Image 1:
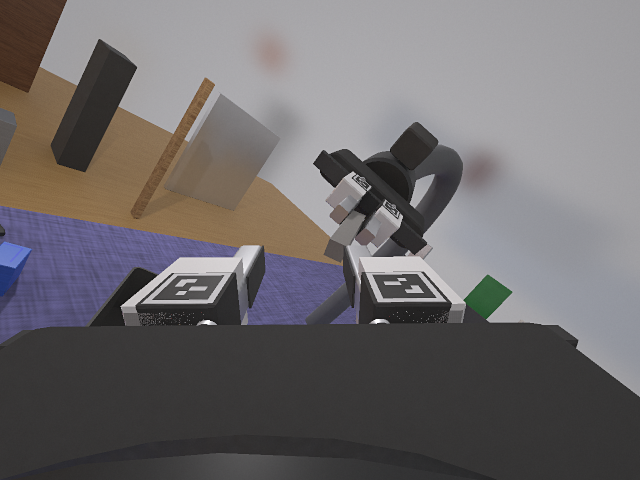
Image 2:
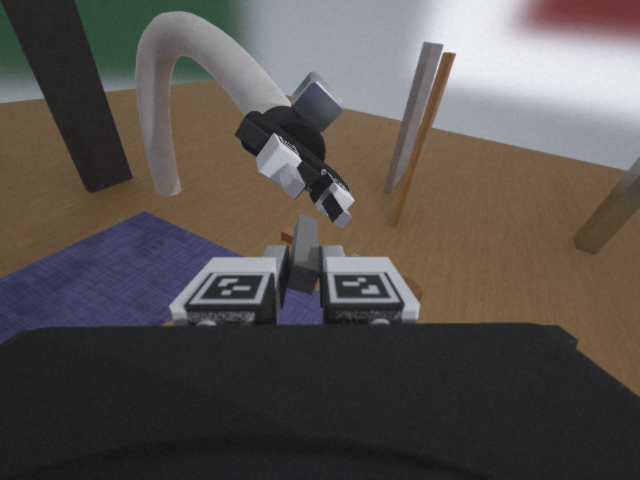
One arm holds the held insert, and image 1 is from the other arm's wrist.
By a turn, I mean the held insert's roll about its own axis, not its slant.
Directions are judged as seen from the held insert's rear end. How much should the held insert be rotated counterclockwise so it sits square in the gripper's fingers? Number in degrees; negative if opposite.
19
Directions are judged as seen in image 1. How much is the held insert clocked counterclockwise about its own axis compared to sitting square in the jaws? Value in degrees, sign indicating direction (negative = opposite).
19
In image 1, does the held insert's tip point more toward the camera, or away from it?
toward
